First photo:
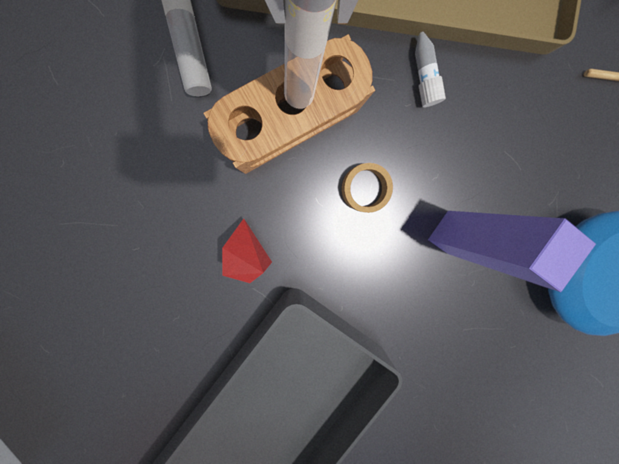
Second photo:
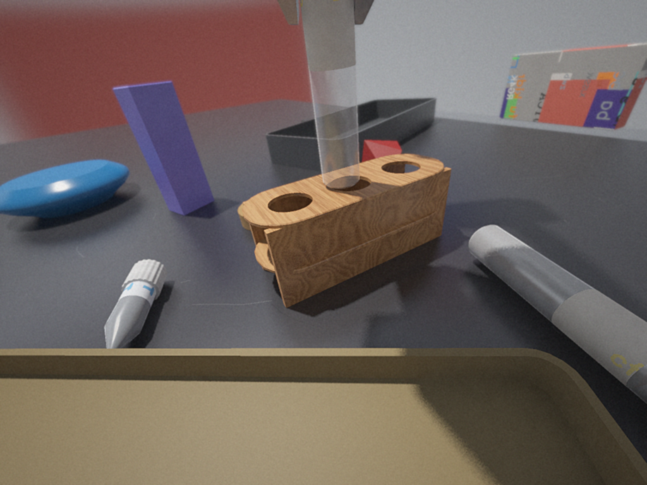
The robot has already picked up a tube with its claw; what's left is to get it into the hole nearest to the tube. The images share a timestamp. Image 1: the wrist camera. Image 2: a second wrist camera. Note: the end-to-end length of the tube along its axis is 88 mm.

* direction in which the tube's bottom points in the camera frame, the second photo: [0.11, 0.77, 0.63]
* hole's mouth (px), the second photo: (350, 182)
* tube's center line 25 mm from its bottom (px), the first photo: (302, 66)

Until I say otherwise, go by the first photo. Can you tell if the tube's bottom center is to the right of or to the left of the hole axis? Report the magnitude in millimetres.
4 mm right
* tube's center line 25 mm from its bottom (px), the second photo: (336, 122)
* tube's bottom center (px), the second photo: (341, 180)
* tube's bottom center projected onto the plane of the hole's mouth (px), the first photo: (299, 95)
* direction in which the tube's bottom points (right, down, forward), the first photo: [-0.11, -0.01, 0.99]
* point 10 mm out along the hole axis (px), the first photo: (292, 90)
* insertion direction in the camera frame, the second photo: [0.10, 0.83, 0.54]
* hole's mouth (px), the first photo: (291, 97)

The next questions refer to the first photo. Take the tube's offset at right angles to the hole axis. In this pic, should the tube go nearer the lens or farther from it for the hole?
Nearer

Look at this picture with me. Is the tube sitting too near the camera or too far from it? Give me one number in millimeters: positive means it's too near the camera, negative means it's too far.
-2 mm

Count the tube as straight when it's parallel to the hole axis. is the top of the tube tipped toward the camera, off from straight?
no

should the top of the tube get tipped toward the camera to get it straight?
yes
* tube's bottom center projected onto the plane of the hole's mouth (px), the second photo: (341, 184)
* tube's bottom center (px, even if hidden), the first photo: (299, 94)
